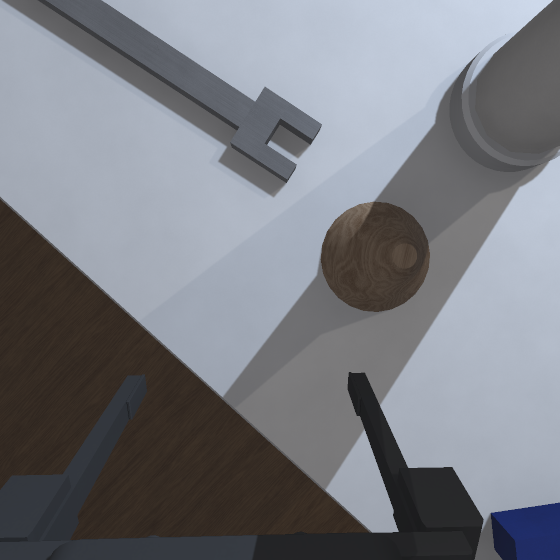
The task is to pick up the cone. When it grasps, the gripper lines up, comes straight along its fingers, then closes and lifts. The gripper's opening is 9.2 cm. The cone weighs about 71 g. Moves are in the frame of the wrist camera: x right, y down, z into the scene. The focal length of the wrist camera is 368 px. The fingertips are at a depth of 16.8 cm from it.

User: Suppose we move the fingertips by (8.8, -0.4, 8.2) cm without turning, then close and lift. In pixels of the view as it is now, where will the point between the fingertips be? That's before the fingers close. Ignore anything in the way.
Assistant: (387, 341)

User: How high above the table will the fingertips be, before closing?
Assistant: 2.2 cm

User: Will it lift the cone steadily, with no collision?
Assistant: No.
